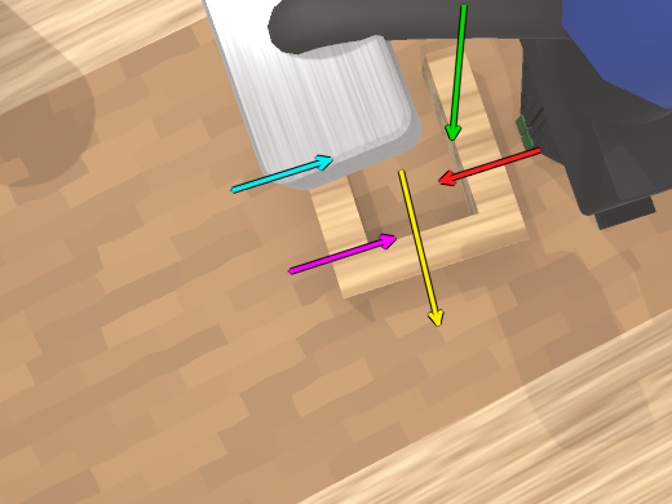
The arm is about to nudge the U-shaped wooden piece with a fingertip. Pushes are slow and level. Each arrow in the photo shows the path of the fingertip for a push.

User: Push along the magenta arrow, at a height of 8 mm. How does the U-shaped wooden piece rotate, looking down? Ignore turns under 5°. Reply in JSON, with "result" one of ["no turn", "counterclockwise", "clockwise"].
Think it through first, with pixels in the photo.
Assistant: The push goes from (291, 271) to (392, 238).
In the photo, it goes mostly right.
The center of mass is at (407, 189).
The push's line passes below the center of mass.
Pushing right, below the center of mass, turns it counterclockwise.
Answer: {"result": "counterclockwise"}
